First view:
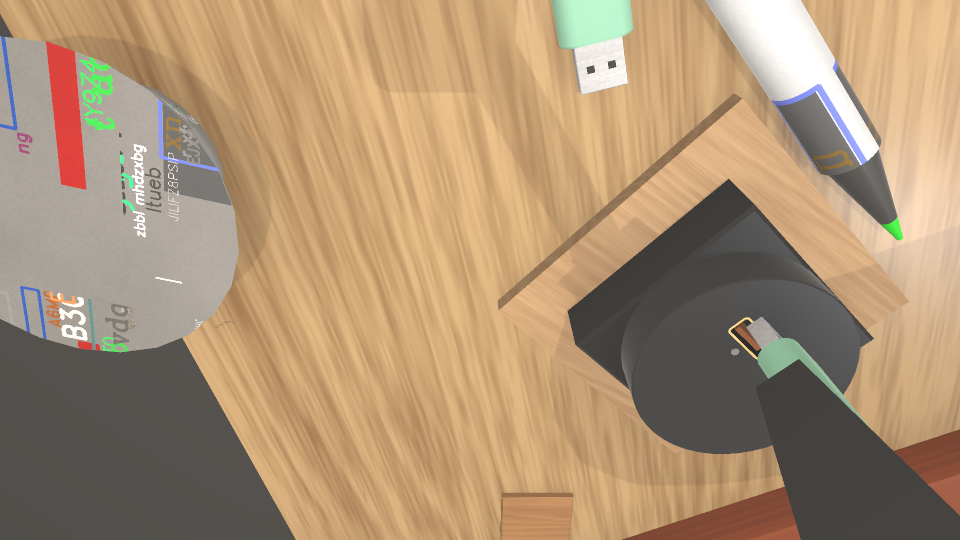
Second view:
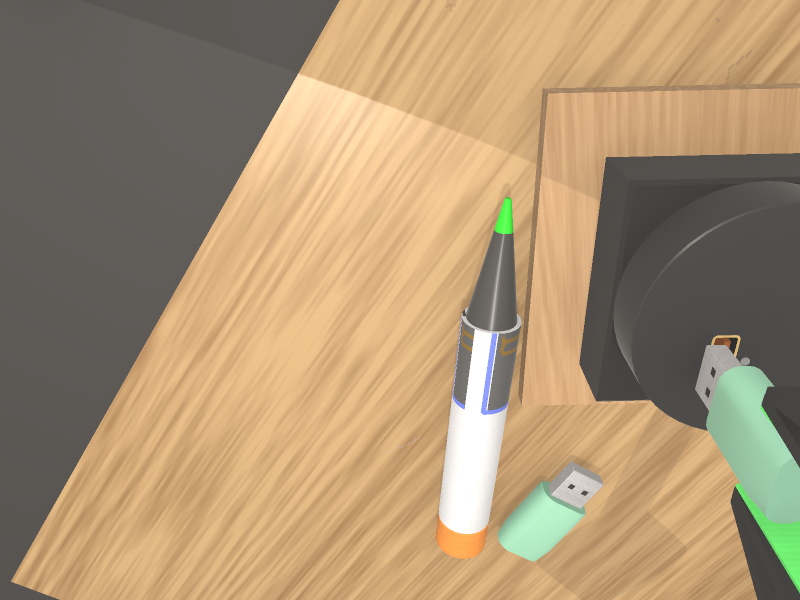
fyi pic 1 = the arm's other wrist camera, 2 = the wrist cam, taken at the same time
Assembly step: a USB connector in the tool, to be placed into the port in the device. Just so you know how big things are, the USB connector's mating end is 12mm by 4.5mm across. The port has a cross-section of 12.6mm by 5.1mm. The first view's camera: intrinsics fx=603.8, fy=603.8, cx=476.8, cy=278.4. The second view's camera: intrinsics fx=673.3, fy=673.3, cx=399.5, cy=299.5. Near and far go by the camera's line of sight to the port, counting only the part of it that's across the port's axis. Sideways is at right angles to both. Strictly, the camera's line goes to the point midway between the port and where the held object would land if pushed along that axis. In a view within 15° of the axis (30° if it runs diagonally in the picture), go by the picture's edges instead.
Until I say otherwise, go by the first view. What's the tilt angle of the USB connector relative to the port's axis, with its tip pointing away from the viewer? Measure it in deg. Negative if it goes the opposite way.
+1
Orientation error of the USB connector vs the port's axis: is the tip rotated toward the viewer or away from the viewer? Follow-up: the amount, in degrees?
Away, 1 deg
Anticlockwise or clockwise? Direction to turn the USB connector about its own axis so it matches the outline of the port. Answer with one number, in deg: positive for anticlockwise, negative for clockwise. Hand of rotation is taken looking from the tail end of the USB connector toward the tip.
+1
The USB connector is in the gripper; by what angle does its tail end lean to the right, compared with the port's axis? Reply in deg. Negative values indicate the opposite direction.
+1
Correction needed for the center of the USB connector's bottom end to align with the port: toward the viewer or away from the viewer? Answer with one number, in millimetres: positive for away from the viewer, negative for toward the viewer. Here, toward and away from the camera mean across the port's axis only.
+0.6
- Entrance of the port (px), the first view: (752, 338)
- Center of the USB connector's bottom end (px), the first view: (767, 335)
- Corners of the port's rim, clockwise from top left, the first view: (729, 330), (746, 318), (775, 346), (758, 358)
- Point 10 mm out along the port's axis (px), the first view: (769, 363)
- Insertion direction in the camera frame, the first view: [0.00, -0.50, 0.87]
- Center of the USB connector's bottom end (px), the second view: (710, 367)
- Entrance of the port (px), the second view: (720, 361)
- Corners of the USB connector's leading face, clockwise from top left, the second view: (706, 344), (726, 344), (714, 389), (694, 389)
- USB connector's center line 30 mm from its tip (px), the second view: (776, 460)
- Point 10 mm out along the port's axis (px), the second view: (741, 387)
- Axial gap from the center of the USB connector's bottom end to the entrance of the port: 2.1 mm
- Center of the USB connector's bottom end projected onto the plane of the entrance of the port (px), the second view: (706, 362)
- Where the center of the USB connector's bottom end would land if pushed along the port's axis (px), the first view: (763, 330)
